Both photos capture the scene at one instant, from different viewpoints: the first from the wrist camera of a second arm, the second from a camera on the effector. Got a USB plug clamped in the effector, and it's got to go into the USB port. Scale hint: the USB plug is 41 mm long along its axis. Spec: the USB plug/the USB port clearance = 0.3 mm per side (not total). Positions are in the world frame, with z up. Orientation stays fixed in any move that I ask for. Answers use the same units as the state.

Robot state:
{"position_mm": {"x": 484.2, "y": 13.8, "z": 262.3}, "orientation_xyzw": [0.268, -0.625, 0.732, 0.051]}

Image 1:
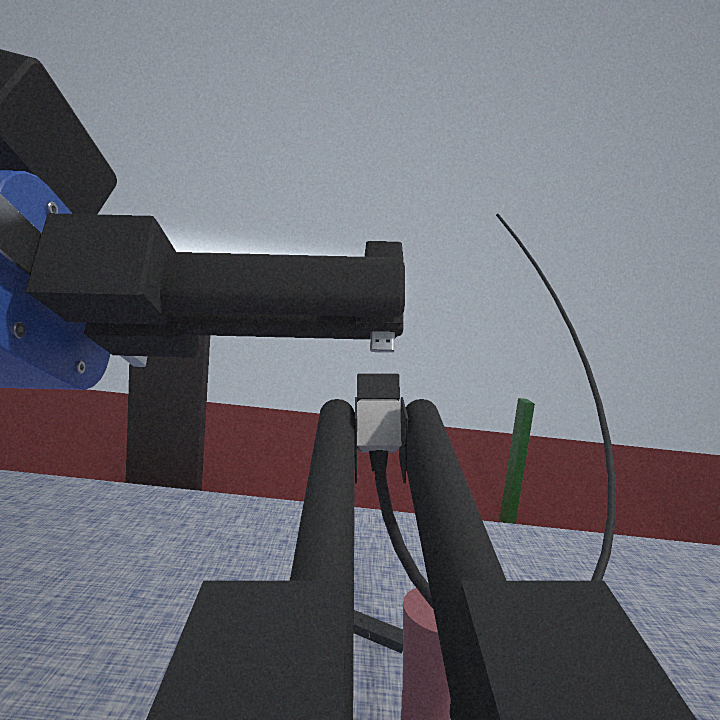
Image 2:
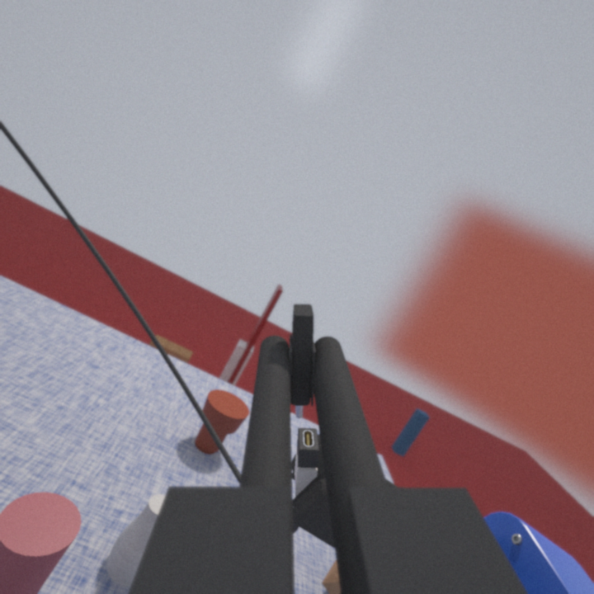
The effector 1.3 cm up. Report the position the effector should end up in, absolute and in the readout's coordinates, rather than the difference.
{"x": 484.2, "y": 13.8, "z": 275.3}
